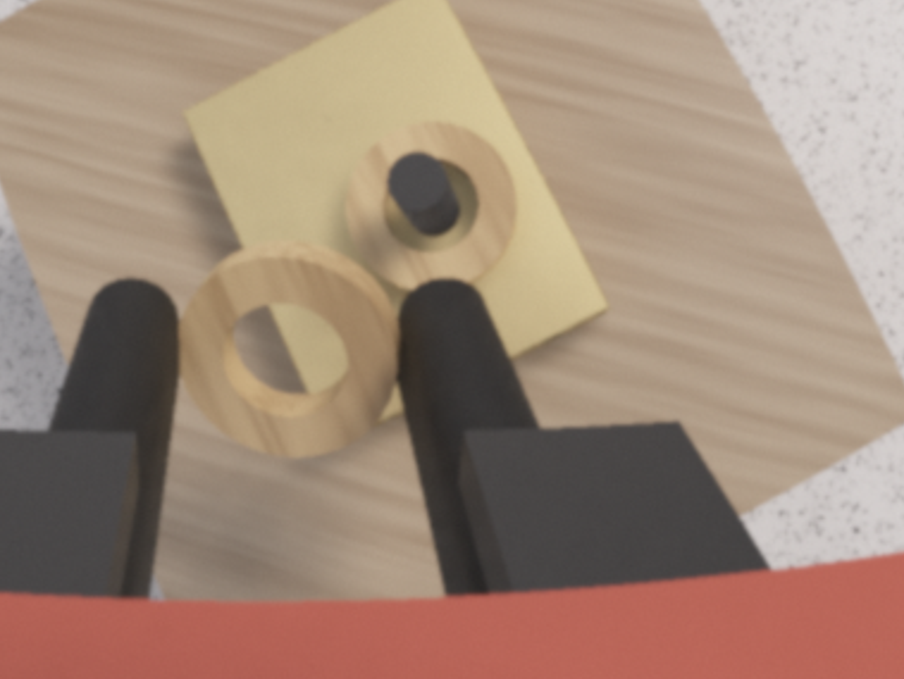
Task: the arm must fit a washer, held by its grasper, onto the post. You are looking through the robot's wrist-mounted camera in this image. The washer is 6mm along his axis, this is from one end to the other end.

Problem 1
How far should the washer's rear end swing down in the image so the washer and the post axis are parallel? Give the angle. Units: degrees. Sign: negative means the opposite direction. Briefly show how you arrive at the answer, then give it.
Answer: Leading end at (293, 341)
10 mm back along its center line: (279, 373)
If it were straight, that would be at (276, 337)
The difference has a component of 35.7 px down in the image
At about 7.41 px/mm, that's 35.7 / 7.41 = 4.8 mm
Its rear end leans asin(4.8 / 10) = 29° that way, so its leading end points up in the image
Final answer: -29
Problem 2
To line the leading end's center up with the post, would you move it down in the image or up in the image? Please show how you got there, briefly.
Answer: Leading end at (293, 341), post at (416, 180)
Gap along the axis ≈ 18.6 mm
Pushed straight on, it lands at (319, 347)
Its miss has a component of 163.3 px down in the image
Scale that way ≈ 6.21 px/mm
Offset = 163.3 / 6.21 = 26.3 mm
Final answer: up
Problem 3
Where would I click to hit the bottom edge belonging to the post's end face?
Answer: (417, 210)
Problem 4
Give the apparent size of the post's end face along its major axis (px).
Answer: 60
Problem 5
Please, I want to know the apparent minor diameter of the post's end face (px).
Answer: 58
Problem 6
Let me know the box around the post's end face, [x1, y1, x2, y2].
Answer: [386, 151, 446, 210]
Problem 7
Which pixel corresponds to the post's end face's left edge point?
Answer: (386, 182)
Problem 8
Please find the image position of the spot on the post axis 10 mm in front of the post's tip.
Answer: (409, 167)
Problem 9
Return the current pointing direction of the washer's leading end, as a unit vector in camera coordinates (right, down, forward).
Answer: [0.21, -0.29, 0.93]
